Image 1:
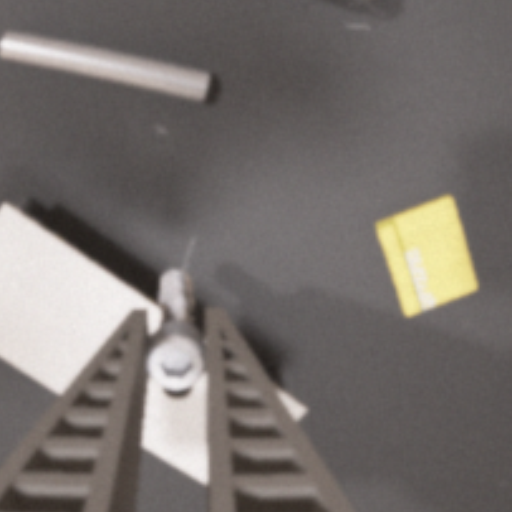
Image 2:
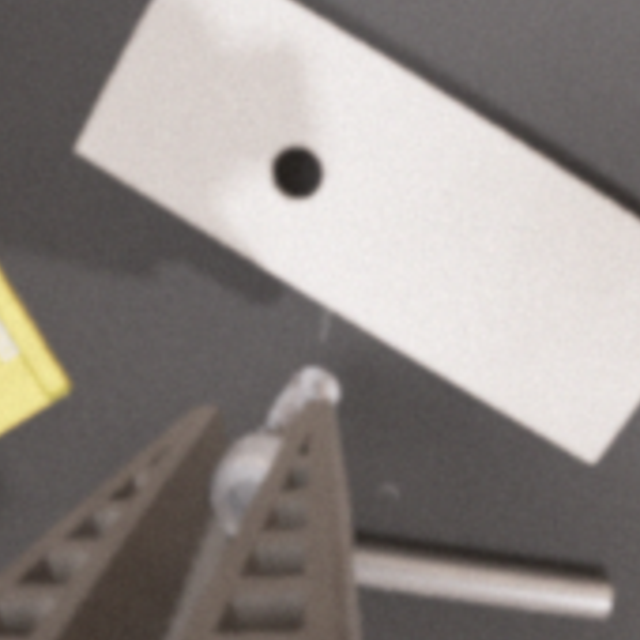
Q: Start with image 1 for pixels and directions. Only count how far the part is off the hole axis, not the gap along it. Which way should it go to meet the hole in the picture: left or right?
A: Right
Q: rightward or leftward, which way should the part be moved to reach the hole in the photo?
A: rightward
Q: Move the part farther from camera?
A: Yes
